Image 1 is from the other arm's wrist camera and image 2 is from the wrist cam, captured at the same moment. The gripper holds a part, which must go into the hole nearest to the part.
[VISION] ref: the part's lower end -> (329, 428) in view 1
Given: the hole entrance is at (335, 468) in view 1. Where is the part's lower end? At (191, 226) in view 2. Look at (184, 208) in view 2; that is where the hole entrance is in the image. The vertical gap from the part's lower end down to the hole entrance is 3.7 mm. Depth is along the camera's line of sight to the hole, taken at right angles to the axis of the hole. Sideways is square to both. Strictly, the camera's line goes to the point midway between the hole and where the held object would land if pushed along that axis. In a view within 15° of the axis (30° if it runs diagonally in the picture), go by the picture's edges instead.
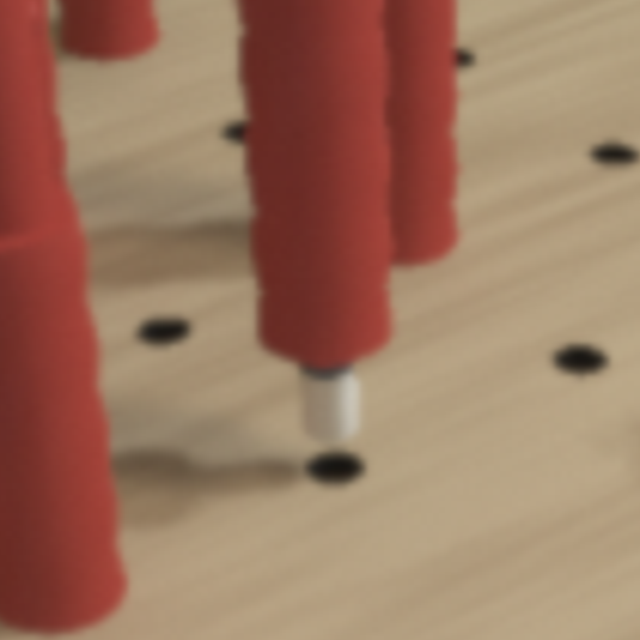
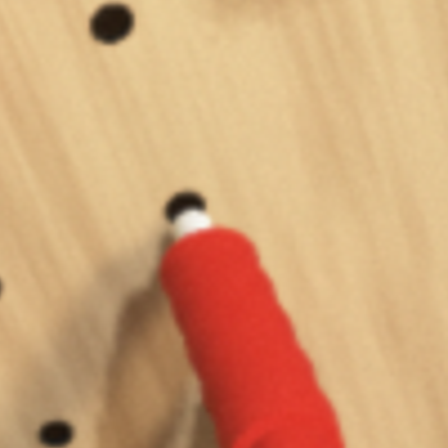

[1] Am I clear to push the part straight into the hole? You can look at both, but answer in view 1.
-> Yes. It's lined up and straight, so slide it straight in.
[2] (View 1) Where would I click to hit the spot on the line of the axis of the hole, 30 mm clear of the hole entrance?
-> (318, 115)
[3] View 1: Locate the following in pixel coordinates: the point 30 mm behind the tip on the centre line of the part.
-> (312, 65)
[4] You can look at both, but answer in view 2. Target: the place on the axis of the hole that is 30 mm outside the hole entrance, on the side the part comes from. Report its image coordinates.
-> (250, 361)
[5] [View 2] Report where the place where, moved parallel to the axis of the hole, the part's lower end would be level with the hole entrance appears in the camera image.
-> (184, 210)
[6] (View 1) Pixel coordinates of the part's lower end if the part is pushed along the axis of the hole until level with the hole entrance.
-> (331, 468)
